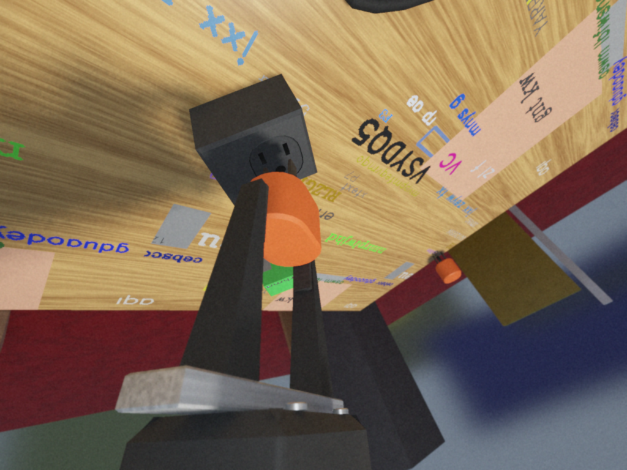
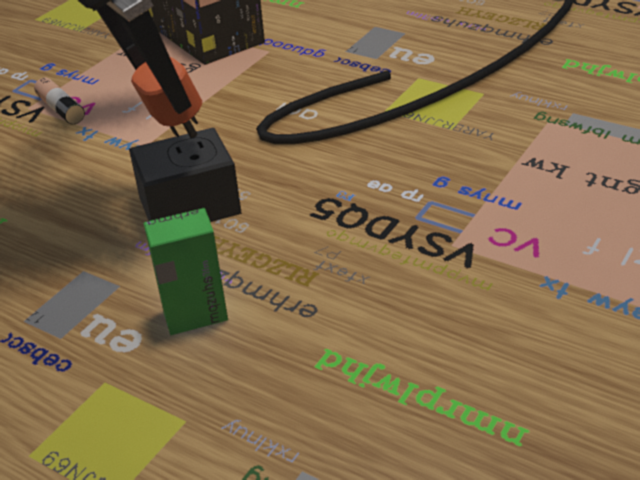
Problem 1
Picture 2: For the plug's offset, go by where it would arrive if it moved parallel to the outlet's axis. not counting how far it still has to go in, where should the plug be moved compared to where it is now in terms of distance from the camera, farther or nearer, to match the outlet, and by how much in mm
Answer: nearer, 1.1 mm
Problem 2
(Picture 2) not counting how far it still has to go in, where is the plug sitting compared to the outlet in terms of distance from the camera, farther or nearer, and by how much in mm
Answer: farther, 1.1 mm
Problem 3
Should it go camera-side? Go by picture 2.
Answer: Yes.
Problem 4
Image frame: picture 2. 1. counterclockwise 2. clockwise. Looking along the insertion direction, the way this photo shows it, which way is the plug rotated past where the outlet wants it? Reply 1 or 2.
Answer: 1
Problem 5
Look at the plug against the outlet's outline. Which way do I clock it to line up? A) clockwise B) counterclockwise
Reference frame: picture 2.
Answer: A
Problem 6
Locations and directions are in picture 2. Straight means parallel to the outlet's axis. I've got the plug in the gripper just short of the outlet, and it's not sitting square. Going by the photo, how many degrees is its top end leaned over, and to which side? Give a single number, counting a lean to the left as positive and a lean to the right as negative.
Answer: 17°
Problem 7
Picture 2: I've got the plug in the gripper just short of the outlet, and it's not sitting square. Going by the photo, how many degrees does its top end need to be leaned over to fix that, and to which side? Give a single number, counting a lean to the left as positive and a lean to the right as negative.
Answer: -17°
